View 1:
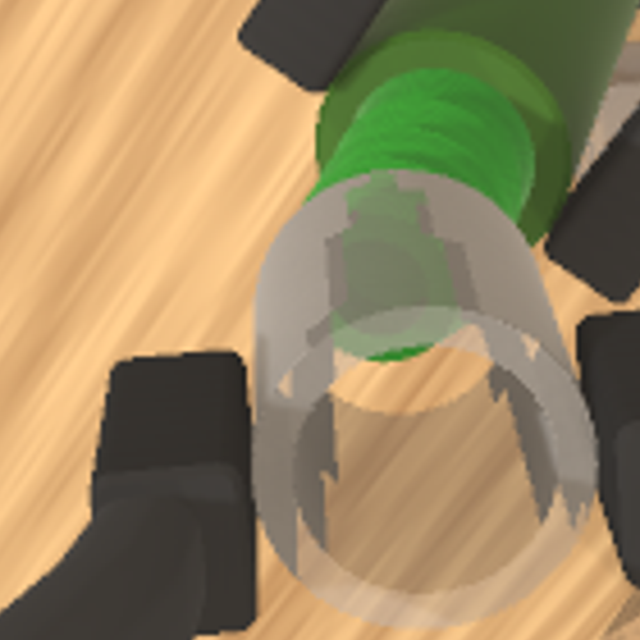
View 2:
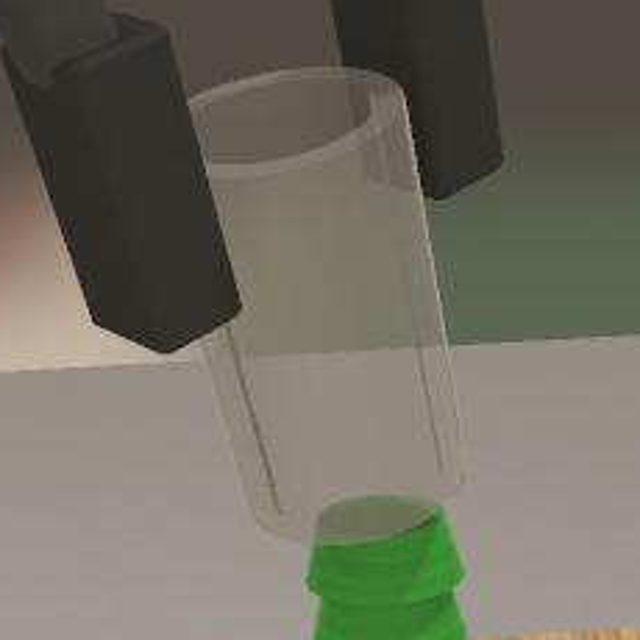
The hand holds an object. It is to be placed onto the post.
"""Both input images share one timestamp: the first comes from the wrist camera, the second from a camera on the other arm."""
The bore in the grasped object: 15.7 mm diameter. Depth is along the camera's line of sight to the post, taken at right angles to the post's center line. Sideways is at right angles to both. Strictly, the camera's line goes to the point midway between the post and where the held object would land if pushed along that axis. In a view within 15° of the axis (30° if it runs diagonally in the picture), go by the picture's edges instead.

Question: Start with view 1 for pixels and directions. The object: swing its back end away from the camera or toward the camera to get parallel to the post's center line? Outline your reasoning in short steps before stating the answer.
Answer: Leading end at (399, 309)
30 mm back along its center line: (424, 459)
If it were straight, that would be at (300, 519)
The difference has a component of 97.3 px toward the camera
At about 14.18 px/mm, that's 97.3 / 14.18 = 6.9 mm
Its back end leans asin(6.9 / 30) = 13° that way, so its leading end points away from the camera
So: away
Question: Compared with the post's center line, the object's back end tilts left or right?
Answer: right
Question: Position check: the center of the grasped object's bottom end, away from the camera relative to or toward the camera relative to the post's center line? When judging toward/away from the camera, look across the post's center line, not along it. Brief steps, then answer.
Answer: View 1: leading end at (399, 309), post at (376, 288)
View 2: leading end at (357, 481), post at (380, 514)
Let g be the gap along the axis, d the offset away from view 1's camera, and s the offset to the right in view 1
s ≈ 2.2 mm
In view 1 it looks 0.6 mm out along the axis: 0.46 g + 0.89 d - 0.01 s = 0.6
In view 2 it looks 3.1 mm out along the axis: 0.95 g + 0.31 d - 0.05 s = 3.1
Solving: g = 3.8 mm, d = -1.3 mm
So: toward
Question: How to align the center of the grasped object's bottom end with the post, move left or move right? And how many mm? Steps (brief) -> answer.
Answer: Leading end at (399, 309), post at (376, 288)
Gap along the axis ≈ 3.8 mm
Pushed straight on, it lands at (410, 287)
Its miss has a component of 30.1 px right
Scale that way ≈ 13.98 px/mm
Offset = 30.1 / 13.98 = 2.2 mm
So: 2.2 mm left
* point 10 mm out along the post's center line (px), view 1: (346, 349)
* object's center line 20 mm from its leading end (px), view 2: (308, 271)
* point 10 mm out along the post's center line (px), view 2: (372, 406)
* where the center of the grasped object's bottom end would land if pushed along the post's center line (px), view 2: (360, 521)
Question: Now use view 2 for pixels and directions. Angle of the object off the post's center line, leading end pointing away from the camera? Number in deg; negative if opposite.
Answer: 15
